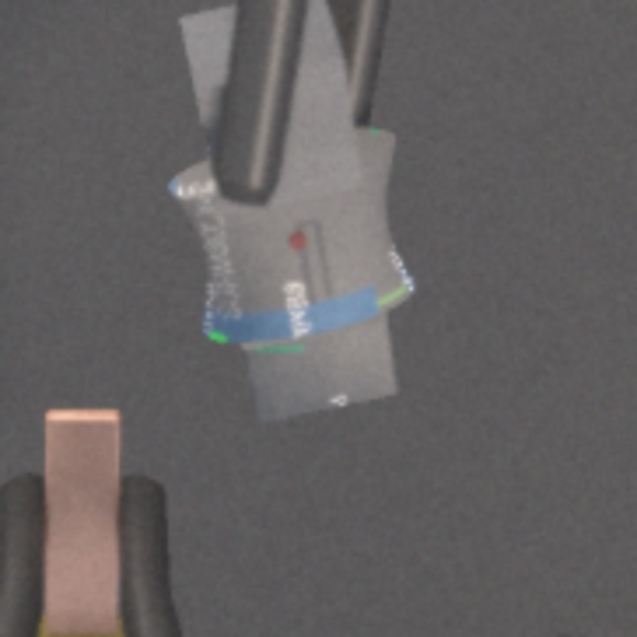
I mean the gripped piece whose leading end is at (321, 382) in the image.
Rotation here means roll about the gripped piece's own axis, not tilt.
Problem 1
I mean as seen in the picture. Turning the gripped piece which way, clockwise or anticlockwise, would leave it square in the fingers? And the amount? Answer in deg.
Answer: Clockwise, 29°
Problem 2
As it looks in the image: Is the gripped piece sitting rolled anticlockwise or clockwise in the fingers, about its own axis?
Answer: Anticlockwise
